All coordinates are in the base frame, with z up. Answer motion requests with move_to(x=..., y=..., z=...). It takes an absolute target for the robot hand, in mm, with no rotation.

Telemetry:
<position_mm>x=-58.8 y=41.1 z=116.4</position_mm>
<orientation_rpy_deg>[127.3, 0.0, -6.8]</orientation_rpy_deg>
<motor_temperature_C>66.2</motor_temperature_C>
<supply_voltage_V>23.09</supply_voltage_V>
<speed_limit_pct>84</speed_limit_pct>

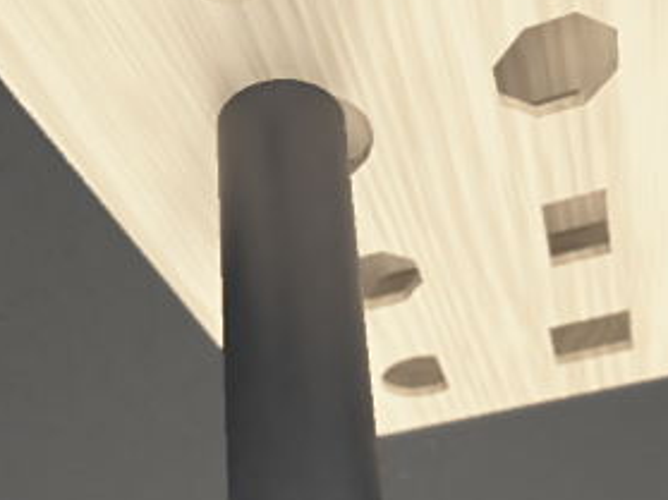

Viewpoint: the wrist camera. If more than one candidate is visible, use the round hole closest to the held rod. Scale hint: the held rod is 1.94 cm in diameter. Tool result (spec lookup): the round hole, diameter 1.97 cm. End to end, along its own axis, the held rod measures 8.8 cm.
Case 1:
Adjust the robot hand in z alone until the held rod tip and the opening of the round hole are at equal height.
move_to(x=-58.8, y=41.1, z=115.5)
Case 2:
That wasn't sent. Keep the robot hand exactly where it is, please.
move_to(x=-58.8, y=41.1, z=116.4)
